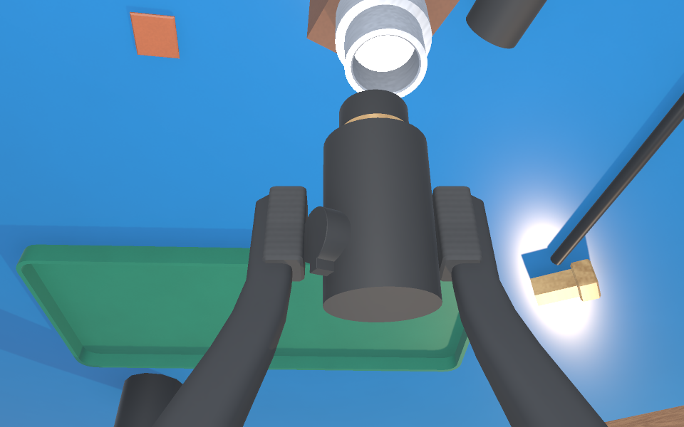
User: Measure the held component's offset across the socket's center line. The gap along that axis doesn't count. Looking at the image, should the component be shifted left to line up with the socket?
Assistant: No
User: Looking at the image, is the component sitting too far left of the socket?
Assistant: Yes
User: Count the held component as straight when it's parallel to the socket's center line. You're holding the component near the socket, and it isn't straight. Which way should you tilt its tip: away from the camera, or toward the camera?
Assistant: away
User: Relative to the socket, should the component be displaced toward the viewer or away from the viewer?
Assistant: Toward the viewer
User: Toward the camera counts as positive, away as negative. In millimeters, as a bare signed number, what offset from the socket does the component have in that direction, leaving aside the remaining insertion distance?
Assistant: -1
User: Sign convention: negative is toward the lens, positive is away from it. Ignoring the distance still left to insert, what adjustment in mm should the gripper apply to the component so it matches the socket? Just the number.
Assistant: -1
